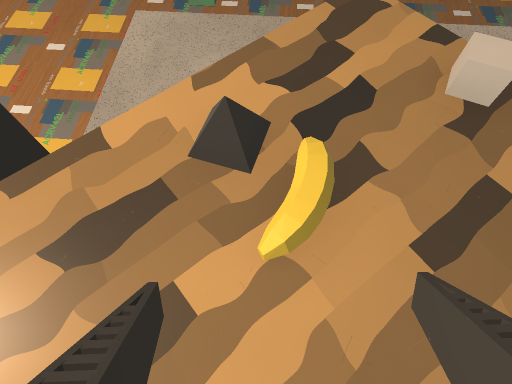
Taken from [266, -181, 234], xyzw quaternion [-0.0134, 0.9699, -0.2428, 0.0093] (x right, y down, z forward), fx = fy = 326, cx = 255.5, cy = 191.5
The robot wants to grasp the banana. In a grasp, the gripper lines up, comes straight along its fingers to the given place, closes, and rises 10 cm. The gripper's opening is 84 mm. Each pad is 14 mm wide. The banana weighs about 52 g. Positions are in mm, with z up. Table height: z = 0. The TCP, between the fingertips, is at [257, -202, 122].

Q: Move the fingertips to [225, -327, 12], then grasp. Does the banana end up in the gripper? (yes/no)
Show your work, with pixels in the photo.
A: Open fingertips: [263, 164] and [367, 161]
Their height above the table: 12 mm
Way in: clear.
The fingers overlap it by 32 mm from their tips.
Width at the pads: 35 mm
Once gripped, the pads press on it head-on.
Weight: about 52 g
Center of mass: [304, 193]
The pads can hold that.
Answer: yes

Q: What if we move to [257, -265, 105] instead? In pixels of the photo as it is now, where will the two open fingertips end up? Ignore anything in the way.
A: [193, 166] and [372, 159]

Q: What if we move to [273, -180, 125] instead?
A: [91, 374] and [377, 362]
